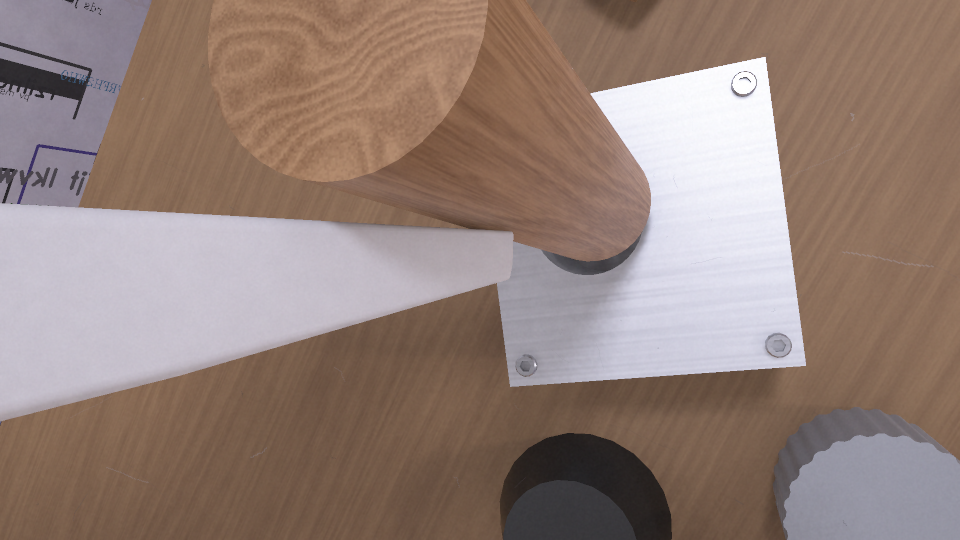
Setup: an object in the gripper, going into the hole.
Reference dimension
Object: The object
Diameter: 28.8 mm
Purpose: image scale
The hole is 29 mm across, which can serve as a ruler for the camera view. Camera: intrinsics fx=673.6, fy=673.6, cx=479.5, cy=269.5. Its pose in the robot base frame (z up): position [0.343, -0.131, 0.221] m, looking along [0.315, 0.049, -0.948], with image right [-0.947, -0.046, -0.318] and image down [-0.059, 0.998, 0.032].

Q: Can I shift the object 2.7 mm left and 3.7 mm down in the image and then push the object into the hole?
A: No. Tilt the object's tail end 2° right and 5° down in the image, pivoting on its tip. Then make that move, and push it straight in.

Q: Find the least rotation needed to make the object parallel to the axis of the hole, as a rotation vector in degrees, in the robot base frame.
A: [-5, -3, 0]

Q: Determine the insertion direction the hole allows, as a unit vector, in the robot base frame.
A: [0.00, 0.00, -1.00]
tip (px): (590, 202)
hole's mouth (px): (586, 219)
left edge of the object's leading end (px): (533, 203)
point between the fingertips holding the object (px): (502, 131)
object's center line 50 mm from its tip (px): (532, 161)
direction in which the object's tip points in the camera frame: [0.36, 0.05, 0.93]
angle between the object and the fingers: 24°

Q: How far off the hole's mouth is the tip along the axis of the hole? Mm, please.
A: Can't tell exactly from nearly end-on: roughly 0 to 17 mm. A side view would help.
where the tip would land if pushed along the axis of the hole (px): (597, 204)
